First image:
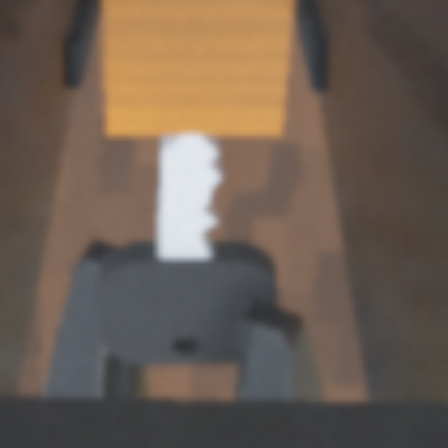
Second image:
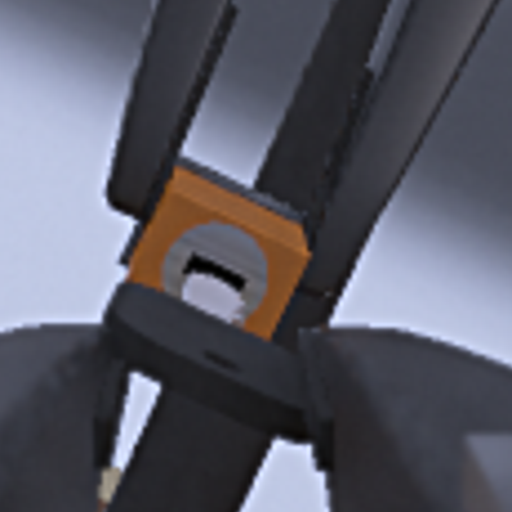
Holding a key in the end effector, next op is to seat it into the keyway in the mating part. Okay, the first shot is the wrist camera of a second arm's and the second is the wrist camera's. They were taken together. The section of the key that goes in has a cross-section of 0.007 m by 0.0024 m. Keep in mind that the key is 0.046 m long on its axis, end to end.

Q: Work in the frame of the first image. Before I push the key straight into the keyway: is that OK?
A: Yes. It's lined up and straight, so slide it straight in.
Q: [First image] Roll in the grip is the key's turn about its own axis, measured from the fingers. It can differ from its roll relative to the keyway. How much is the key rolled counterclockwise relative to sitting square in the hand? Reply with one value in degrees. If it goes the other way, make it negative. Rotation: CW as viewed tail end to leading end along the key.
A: -25.1
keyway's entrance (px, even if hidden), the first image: (193, 87)
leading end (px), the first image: (191, 128)
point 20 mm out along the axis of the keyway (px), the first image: (189, 201)
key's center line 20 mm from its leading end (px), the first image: (189, 235)
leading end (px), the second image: (214, 289)
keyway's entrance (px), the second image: (215, 276)
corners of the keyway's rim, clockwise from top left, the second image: (192, 251), (248, 278), (237, 300), (181, 273)
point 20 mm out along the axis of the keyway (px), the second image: (214, 310)
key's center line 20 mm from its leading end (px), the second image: (214, 326)
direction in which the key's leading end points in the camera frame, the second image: [-0.01, -0.23, 0.97]
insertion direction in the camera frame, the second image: [-0.01, -0.22, 0.97]
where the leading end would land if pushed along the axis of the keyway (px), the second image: (214, 277)
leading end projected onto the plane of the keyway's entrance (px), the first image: (193, 86)
